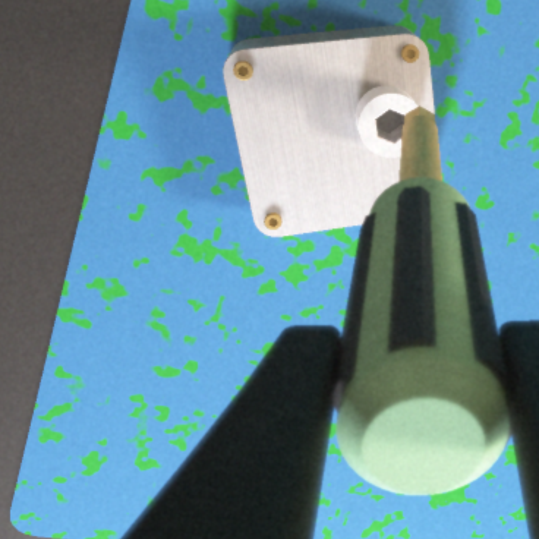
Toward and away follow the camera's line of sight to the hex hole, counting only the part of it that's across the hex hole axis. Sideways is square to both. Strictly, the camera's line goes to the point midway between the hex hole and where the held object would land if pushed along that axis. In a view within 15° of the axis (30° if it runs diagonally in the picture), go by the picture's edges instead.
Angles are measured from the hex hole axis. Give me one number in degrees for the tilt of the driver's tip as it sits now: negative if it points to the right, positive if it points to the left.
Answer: -9°

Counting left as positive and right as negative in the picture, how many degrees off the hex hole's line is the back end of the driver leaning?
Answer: 9°

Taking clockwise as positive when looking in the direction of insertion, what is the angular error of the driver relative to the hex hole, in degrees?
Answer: 5°

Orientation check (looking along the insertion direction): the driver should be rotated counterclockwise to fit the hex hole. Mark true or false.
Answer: True

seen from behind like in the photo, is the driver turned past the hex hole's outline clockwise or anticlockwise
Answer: clockwise

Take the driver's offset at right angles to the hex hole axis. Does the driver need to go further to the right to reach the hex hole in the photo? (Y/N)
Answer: N

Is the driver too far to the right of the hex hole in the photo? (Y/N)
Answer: Y

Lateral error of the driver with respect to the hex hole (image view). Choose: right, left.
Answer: Right
